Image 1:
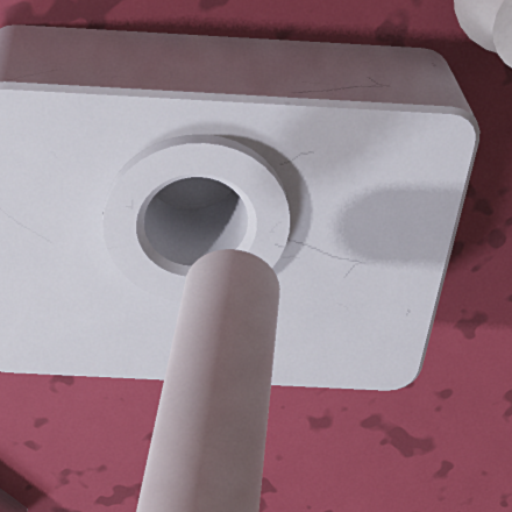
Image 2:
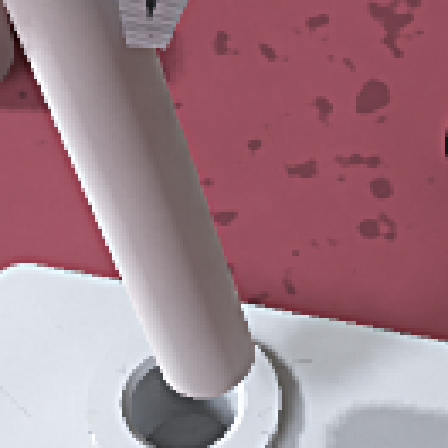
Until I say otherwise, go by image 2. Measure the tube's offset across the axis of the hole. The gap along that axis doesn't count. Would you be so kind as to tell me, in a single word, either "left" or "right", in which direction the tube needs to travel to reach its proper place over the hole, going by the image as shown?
left
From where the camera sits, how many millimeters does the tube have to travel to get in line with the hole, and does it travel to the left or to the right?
5 mm, to the left
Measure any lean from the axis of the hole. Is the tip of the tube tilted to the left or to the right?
The tip is tilted to the right.
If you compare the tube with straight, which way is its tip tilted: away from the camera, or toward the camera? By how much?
Toward the camera, 2 degrees
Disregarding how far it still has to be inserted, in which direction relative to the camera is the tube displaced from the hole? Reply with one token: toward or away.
toward
